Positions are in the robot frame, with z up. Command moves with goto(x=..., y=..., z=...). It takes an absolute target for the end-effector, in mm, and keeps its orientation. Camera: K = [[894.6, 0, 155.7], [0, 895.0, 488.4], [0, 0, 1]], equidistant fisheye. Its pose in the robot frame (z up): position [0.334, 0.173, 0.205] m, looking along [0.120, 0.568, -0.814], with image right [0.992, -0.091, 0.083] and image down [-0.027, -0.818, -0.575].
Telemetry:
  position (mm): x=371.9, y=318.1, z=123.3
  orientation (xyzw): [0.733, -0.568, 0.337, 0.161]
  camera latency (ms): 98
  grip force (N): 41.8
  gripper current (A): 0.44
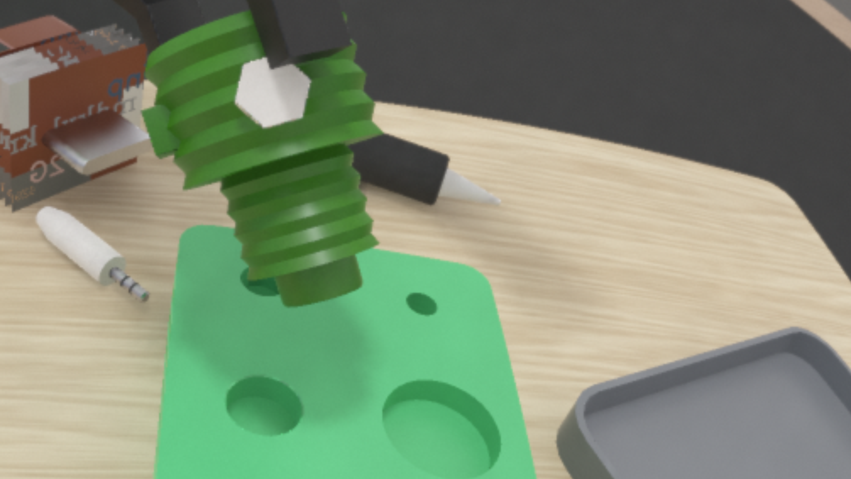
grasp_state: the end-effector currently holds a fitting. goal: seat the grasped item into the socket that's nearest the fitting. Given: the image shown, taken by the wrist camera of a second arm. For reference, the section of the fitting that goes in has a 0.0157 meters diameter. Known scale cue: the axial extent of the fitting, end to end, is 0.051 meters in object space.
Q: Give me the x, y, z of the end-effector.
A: x=371.9, y=318.1, z=123.3
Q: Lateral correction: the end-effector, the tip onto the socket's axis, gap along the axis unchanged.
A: goto(x=365.7, y=317.0, z=123.3)
